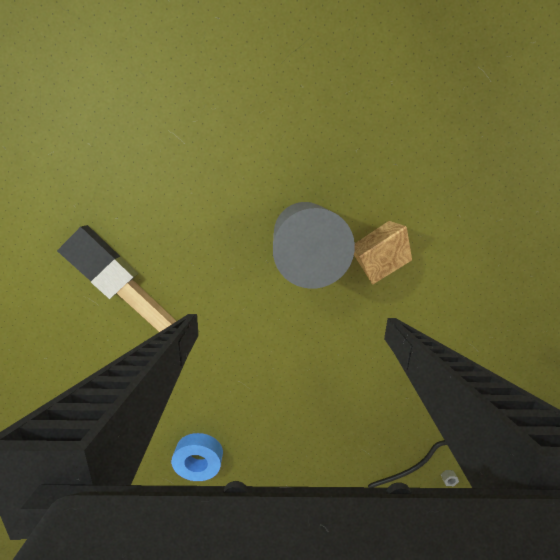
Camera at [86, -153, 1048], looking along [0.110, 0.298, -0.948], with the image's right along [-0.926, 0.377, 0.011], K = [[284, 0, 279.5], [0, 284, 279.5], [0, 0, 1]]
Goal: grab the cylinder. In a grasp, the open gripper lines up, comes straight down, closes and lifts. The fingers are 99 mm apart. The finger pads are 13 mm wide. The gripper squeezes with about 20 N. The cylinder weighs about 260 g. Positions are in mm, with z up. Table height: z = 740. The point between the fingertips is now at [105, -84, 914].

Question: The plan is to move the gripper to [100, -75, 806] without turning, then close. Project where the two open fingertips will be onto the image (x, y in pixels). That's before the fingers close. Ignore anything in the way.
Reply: [239, 274] and [349, 277]

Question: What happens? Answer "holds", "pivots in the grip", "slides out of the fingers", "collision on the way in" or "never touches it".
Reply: slides out of the fingers

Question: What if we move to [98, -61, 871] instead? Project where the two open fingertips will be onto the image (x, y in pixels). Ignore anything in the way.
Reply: [239, 319] and [381, 322]

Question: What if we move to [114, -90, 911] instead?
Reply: [178, 319] and [364, 323]

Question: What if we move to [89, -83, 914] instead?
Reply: [226, 317] and [415, 320]

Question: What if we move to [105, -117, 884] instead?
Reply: [185, 255] and [352, 259]

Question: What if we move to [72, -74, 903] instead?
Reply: [263, 311] and [439, 315]

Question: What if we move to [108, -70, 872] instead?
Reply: [220, 314] and [364, 317]

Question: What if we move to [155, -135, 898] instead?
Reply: [79, 265] and [261, 269]

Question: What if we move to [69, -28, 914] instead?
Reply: [300, 385] and [472, 388]
